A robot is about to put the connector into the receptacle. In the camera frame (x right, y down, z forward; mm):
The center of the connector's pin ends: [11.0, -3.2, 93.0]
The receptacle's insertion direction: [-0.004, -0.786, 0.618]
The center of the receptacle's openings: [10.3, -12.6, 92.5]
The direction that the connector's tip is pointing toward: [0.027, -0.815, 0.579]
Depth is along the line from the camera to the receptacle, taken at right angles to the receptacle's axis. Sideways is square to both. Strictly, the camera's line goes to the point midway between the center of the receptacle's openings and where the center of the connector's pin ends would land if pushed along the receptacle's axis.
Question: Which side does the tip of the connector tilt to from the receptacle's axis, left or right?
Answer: right

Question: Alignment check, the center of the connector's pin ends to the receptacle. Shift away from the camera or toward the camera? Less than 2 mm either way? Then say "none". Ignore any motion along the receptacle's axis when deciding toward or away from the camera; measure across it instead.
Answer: toward

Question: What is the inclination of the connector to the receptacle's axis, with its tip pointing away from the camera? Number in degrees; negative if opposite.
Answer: -2
